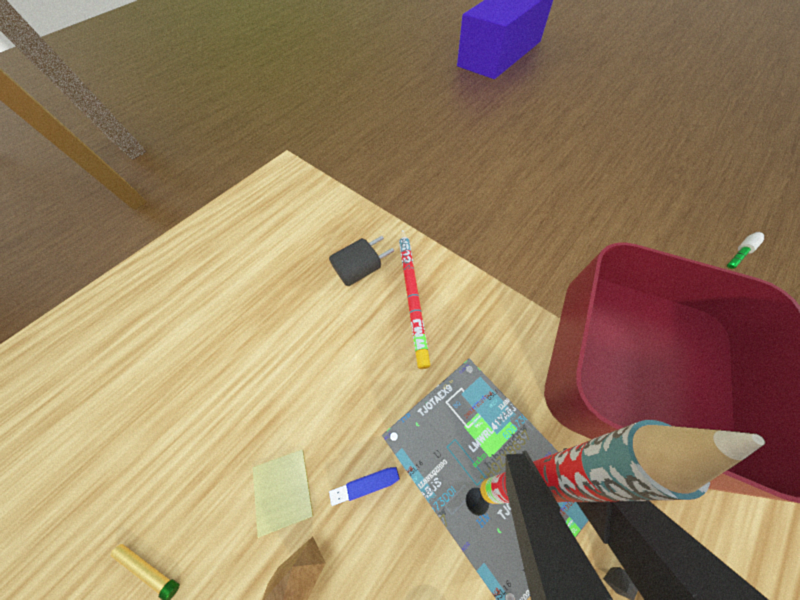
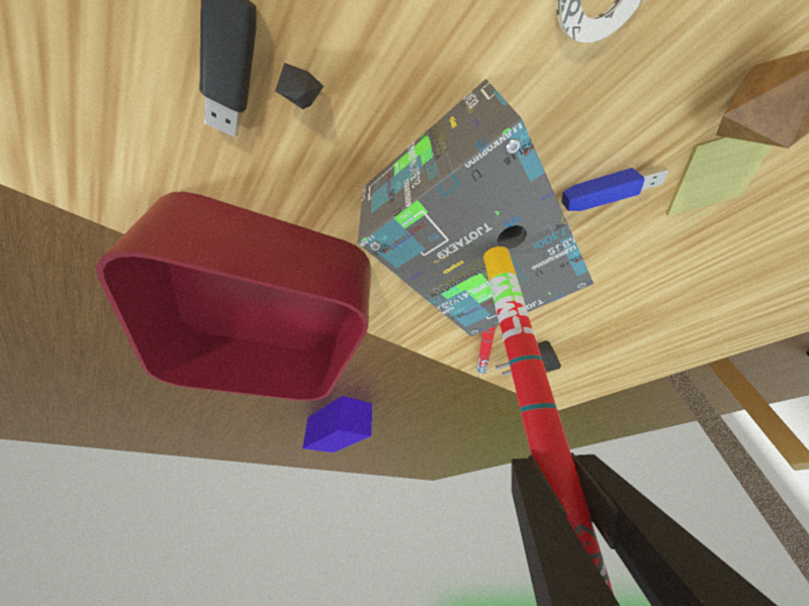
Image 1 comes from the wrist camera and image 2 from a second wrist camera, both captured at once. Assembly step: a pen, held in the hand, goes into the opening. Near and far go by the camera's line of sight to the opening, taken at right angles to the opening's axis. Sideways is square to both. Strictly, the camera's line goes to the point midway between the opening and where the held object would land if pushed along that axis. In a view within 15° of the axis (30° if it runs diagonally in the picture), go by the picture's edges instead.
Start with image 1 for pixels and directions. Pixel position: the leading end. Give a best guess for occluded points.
(490, 490)
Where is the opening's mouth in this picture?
(477, 501)
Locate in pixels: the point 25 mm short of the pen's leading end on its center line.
(502, 488)
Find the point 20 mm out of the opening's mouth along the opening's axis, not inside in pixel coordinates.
(485, 509)
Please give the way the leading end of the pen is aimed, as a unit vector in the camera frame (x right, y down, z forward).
[0.05, 0.59, 0.81]
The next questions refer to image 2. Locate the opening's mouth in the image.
(511, 237)
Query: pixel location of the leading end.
(495, 253)
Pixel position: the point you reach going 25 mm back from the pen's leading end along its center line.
(509, 302)
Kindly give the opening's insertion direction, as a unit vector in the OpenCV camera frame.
[-0.04, -0.76, 0.64]
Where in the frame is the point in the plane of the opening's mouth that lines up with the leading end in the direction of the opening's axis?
(493, 247)
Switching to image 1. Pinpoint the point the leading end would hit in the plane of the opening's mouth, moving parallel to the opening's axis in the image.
(488, 489)
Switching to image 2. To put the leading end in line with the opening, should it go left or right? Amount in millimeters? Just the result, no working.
8.6 mm right
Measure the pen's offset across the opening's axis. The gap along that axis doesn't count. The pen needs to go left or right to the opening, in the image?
Right
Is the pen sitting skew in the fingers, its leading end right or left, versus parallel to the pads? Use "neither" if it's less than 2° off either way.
neither
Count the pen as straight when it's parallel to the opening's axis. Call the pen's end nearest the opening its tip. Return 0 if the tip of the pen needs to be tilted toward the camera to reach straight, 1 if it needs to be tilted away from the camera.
1
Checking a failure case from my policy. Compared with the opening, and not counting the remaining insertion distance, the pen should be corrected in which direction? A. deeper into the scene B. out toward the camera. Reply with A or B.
B
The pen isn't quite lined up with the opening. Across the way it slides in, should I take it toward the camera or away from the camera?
toward
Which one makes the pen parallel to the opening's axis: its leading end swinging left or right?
left
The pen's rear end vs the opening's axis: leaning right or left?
left
